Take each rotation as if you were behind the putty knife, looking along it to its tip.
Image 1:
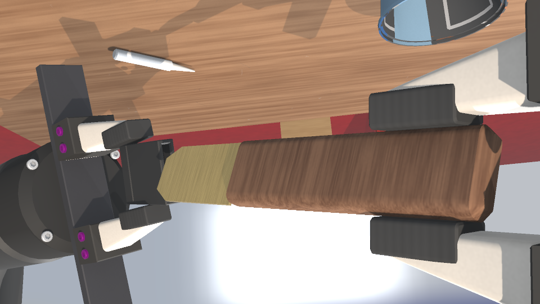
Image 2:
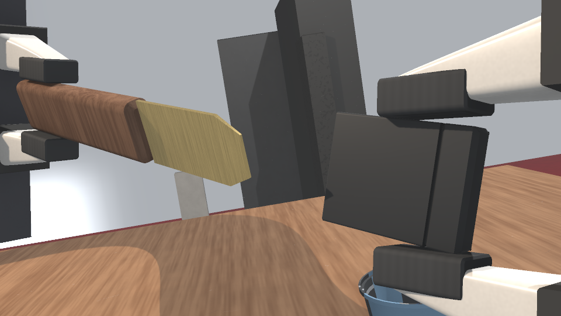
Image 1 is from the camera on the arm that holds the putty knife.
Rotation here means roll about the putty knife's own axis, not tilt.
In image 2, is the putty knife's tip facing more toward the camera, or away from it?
toward
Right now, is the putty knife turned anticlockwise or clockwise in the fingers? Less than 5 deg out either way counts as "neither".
clockwise
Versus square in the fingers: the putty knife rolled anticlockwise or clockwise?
clockwise
